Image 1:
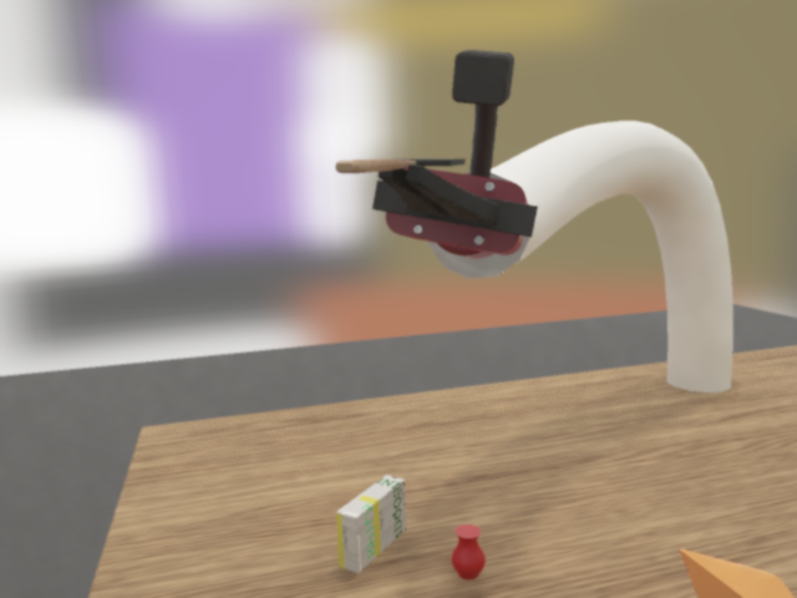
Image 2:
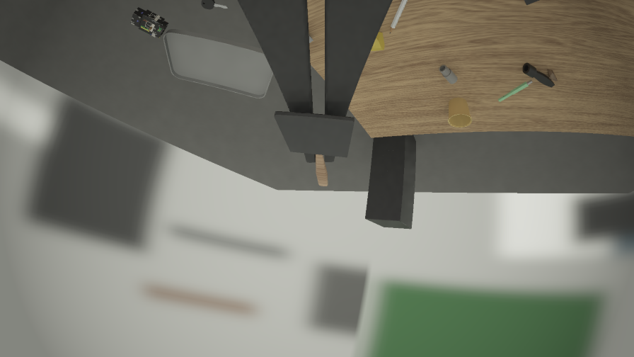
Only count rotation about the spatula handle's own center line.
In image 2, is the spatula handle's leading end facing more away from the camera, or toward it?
Away

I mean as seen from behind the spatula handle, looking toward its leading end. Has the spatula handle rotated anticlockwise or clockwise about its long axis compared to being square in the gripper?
Clockwise

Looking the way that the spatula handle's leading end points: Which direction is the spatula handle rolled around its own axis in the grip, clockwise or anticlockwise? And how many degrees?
Clockwise, 8°

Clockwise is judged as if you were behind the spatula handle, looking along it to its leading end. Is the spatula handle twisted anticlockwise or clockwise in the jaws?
Clockwise
